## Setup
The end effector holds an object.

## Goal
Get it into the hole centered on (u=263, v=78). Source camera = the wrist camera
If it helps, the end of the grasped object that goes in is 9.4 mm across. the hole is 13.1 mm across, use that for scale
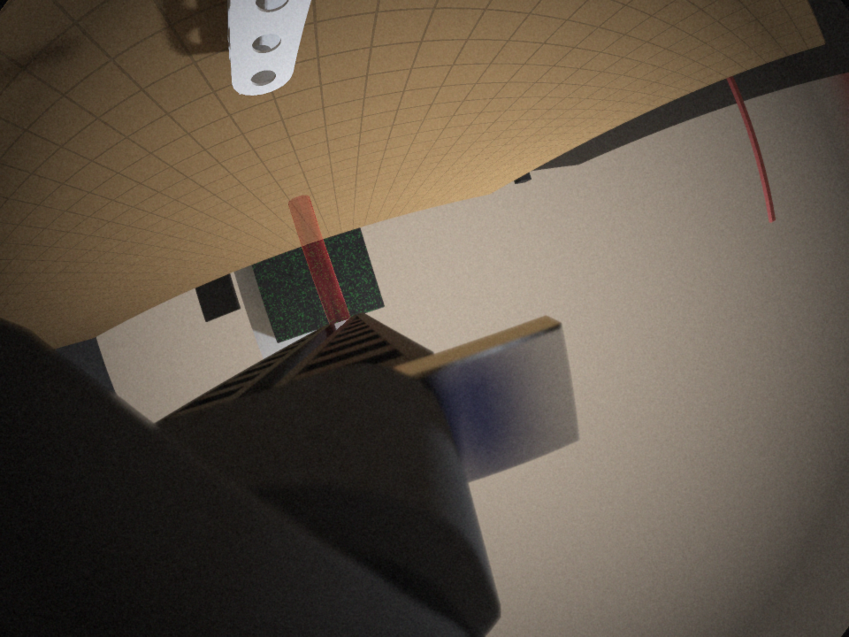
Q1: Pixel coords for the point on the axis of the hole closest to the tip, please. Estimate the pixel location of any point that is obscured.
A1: (291, 207)

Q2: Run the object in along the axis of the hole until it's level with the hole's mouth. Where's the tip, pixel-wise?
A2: (268, 66)

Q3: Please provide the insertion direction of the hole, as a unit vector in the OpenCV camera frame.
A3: [-0.29, -0.94, -0.17]

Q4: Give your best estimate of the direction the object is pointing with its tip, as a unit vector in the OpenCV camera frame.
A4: [-0.31, -0.93, -0.21]

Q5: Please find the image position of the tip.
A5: (298, 199)

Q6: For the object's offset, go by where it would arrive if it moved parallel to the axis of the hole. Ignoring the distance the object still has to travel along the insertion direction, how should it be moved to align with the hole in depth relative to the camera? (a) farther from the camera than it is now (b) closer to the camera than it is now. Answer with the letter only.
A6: a

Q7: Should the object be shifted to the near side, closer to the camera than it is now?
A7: No

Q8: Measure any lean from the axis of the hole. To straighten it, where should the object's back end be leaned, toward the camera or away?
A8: It should be leaned toward the camera.

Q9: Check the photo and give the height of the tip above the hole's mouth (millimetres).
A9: 74 mm

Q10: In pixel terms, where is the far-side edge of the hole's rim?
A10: (264, 85)

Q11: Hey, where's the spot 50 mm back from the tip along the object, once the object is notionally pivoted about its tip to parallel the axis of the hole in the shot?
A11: (332, 312)

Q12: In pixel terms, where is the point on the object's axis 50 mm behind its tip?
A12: (336, 311)

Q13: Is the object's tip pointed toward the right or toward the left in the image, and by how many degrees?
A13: Toward the left, 2.0°

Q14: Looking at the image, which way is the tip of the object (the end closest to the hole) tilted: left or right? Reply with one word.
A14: left

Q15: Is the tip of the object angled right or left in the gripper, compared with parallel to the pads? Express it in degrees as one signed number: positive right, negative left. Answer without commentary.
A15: 0.0

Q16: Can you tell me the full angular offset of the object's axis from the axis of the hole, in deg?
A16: 2.5°

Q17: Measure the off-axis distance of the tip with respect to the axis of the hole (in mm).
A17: 10 mm
